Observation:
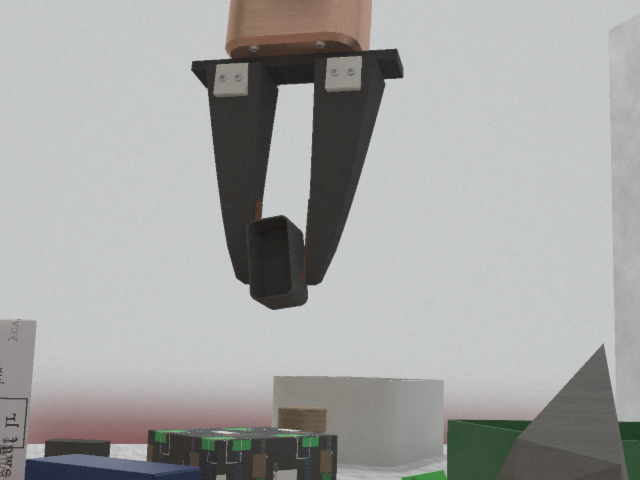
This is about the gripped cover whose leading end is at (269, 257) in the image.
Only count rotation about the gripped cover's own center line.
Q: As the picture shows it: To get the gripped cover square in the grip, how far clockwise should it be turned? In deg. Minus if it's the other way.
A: +9.0
